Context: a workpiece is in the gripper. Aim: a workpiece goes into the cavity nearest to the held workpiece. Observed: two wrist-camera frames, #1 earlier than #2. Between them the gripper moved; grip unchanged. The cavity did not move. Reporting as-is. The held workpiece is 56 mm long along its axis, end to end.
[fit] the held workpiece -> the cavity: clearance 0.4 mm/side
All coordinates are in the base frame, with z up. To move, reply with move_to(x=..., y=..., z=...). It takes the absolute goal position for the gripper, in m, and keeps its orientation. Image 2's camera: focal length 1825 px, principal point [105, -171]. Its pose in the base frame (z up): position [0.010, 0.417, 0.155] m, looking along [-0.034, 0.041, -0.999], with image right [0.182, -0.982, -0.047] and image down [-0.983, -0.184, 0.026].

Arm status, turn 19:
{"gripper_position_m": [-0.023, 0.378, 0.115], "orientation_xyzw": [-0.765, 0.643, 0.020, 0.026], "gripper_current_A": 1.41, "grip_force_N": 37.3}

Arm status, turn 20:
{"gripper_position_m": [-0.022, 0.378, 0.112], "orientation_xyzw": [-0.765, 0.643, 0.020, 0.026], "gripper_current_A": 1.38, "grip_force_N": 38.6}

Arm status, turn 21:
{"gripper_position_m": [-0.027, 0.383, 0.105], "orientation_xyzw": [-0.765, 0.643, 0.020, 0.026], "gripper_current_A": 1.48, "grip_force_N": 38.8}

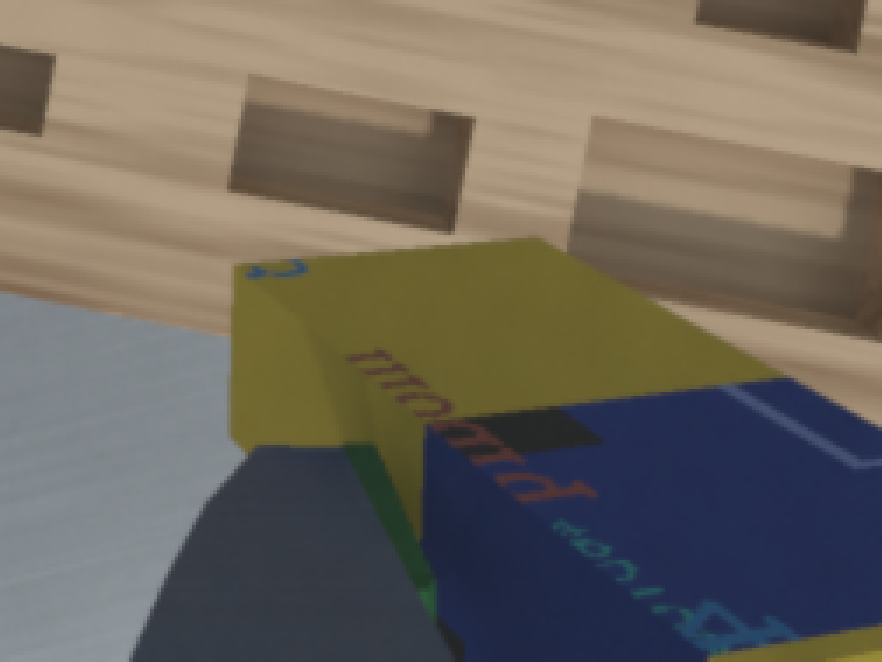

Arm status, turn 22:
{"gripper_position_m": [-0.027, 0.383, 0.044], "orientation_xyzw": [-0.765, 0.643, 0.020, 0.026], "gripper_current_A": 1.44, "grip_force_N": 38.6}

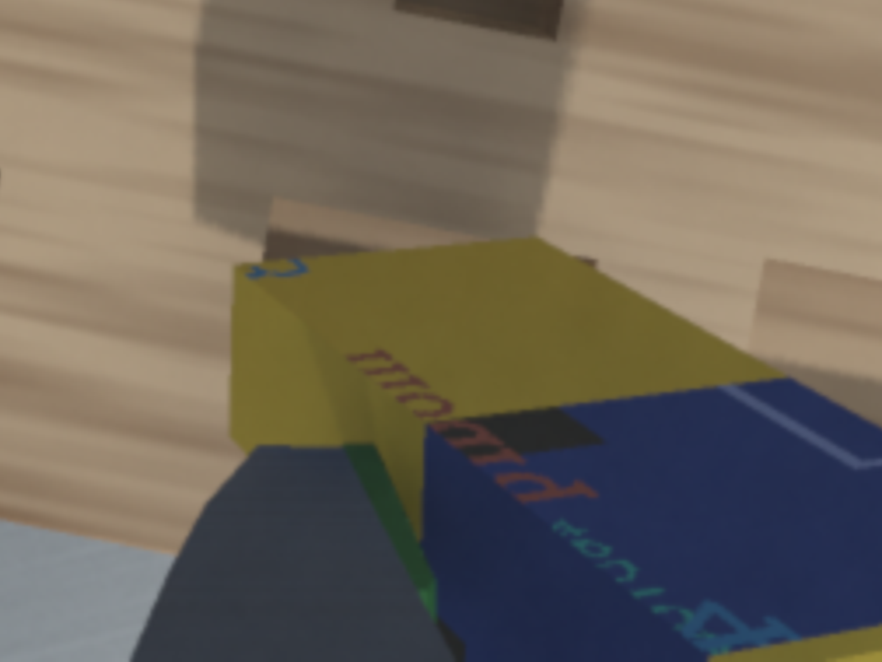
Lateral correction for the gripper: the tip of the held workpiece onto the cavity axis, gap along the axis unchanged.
move_to(x=-0.027, y=0.379, z=0.044)
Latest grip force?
38.6 N
